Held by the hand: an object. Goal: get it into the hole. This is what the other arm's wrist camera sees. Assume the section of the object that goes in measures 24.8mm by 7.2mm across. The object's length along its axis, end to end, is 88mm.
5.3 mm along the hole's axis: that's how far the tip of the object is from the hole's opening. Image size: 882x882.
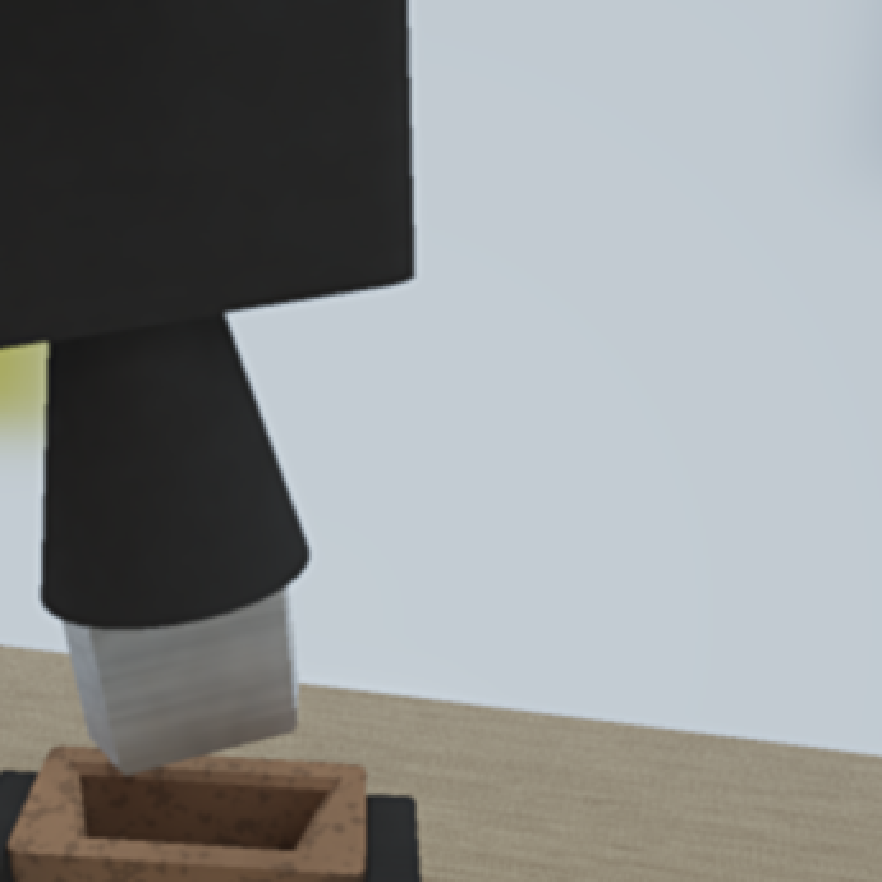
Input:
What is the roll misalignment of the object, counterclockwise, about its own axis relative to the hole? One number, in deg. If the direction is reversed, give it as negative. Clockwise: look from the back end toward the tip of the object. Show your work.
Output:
Across its tip, its midline runs from x=104, y=761 to x=300, y=711
Matched to the hole, that would run from x=105, y=738 to x=304, y=733
So it's rolled about 21° counterclockwise
=> 21
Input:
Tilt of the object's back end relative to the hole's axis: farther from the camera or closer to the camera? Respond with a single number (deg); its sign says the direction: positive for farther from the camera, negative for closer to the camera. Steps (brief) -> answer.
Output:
If it were straight, the object would be seen about 52° from end-on
It's seen about 54° from end-on
Its back end leans 54 - 52 = 2° farther from the camera, so its tip points closer to the camera
=> 2
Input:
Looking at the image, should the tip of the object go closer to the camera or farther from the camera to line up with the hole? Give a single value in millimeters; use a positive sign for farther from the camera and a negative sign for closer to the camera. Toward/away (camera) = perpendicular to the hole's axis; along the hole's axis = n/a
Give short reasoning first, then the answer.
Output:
Tip at x=204, y=735, hole at x=196, y=805
Gap along the axis ≈ 5.3 mm
Pushed straight in, it lands at x=205, y=772
Its miss has a component of 32.5 px farther from the camera
Scale that way ≈ 5.81 px/mm
Offset = 32.5 / 5.81 = 5.6 mm
=> -5.6
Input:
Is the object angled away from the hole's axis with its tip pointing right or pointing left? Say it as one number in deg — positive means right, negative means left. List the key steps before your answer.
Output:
Tip at x=204, y=735
50 mm back along its center line: x=130, y=284
If it were straight, that would be at x=194, y=283
The difference has a component of 63.5 px left
At about 11.43 px/mm, that's 63.5 / 11.43 = 5.6 mm
Its back end leans asin(5.6 / 50) = 6° that way, so its tip points right
=> 6
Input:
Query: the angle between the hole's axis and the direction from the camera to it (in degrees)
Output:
49
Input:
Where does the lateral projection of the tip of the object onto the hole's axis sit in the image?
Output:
x=195, y=768
